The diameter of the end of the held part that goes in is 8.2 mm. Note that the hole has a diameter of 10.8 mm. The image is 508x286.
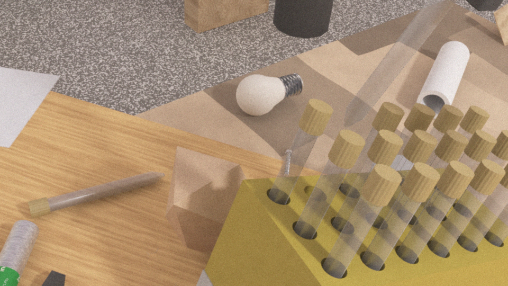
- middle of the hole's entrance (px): [315, 193]
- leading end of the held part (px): [345, 125]
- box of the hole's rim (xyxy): [304, 185, 326, 201]
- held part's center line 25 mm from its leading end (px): [380, 79]
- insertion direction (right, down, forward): [-0.34, 0.81, 0.48]
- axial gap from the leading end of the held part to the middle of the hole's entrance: 36 mm
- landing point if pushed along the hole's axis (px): [311, 193]
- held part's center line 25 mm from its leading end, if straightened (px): [371, 72]

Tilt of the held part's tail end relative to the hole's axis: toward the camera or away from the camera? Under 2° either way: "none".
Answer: toward

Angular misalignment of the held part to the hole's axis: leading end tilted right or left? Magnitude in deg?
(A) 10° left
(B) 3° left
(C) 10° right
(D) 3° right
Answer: A

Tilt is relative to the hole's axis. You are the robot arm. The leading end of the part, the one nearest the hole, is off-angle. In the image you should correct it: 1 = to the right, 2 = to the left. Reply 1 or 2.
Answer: 1

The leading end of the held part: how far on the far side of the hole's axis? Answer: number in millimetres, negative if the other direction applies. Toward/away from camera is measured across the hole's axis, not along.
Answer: -2
